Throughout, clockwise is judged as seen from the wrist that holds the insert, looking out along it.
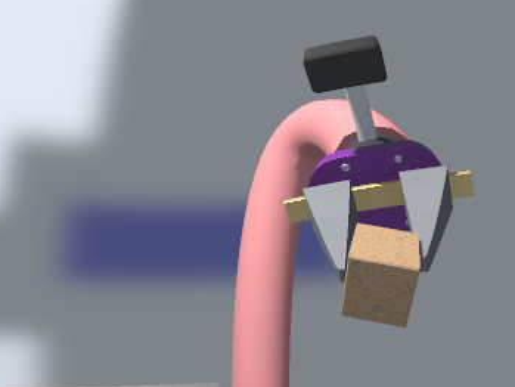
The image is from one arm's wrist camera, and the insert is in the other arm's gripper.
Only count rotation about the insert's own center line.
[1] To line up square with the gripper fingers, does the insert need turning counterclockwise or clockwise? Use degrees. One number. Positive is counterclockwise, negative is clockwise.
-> -18
